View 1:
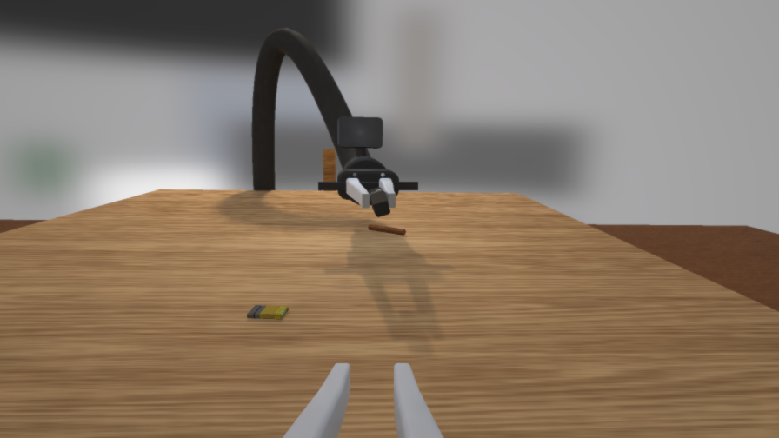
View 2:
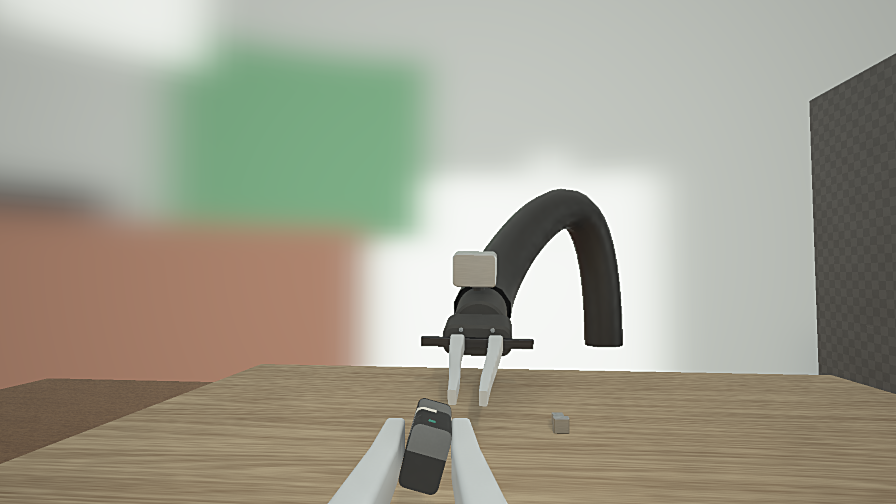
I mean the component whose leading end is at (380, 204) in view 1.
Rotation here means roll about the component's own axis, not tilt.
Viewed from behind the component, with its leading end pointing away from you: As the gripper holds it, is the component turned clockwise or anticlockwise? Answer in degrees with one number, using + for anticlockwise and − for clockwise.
-16

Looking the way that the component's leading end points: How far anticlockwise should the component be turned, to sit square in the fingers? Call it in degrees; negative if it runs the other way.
16

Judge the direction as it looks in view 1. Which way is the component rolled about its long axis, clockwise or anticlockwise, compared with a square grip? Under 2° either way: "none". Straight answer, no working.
anticlockwise

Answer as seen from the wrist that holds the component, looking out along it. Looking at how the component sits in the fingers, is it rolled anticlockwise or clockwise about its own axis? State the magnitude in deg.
16° clockwise
